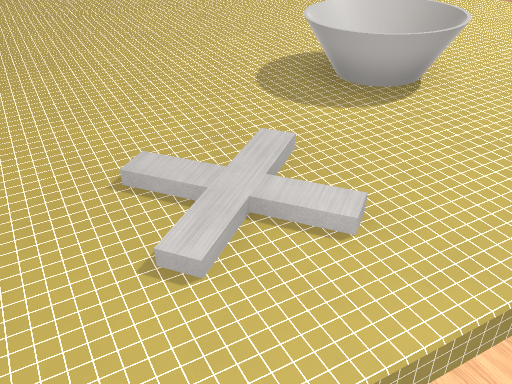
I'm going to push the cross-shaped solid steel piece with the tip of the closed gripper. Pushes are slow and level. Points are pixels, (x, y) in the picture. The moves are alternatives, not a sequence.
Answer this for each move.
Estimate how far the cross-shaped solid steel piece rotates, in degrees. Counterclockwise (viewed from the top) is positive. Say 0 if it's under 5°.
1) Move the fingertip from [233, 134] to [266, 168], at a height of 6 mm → -27
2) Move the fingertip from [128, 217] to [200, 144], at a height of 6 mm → -42
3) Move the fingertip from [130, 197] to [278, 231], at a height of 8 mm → 43
